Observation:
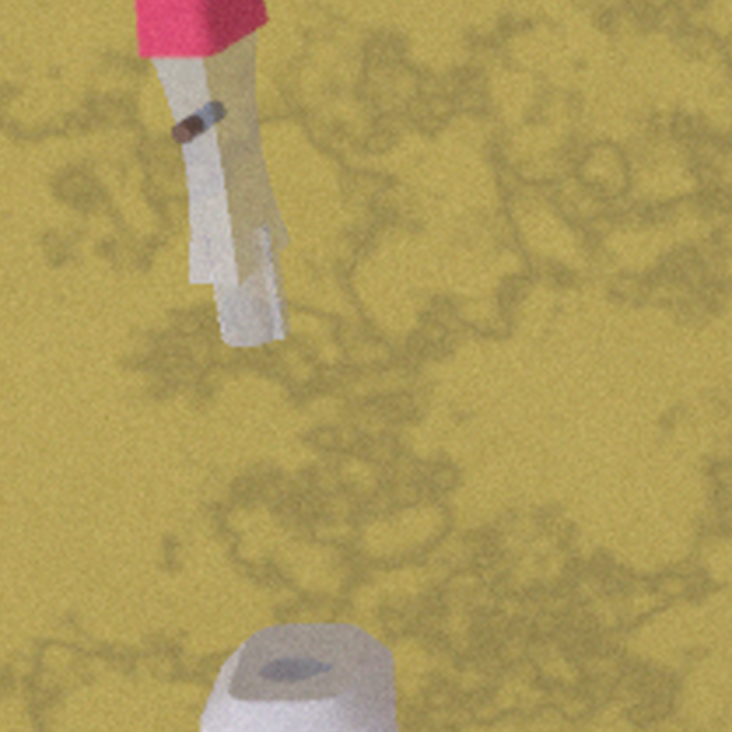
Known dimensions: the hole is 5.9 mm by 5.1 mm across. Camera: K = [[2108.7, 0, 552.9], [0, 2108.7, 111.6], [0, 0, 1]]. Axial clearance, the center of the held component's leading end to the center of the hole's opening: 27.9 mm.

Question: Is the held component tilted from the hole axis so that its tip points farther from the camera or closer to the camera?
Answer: farther

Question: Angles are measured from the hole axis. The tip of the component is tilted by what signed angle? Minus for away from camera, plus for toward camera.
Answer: -8.8°

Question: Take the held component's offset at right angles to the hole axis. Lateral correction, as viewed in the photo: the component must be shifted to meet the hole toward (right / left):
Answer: Right

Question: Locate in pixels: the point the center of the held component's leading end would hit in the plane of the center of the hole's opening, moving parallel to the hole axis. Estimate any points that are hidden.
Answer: (273, 671)

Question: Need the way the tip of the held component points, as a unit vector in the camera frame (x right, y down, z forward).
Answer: [0.10, 0.95, 0.30]

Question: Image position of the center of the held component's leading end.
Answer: (252, 335)

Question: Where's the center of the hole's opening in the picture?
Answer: (291, 669)

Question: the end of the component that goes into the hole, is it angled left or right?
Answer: right

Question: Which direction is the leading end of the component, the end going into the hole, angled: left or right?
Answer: right

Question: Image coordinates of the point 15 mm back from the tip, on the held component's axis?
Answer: (223, 156)

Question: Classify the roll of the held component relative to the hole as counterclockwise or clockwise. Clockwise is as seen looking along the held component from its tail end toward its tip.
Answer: clockwise

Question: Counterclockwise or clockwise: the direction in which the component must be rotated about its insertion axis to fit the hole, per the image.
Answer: counterclockwise
